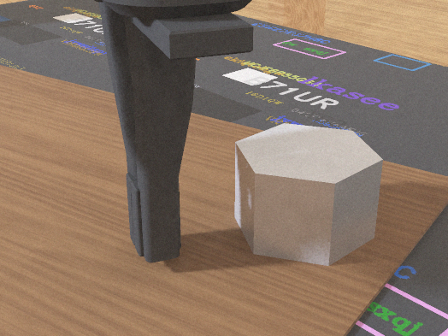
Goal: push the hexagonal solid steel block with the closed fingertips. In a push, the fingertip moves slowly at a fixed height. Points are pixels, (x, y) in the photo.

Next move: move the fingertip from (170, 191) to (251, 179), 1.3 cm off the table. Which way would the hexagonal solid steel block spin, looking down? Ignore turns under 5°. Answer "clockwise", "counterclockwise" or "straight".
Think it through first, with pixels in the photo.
In the photo, it goes mostly right.
The center of mass is at (304, 189). Projected to the push's height, it's at (304, 194).
The push's line passes above the center of mass.
Pushing right, above the center of mass, turns it clockwise.
Answer: clockwise
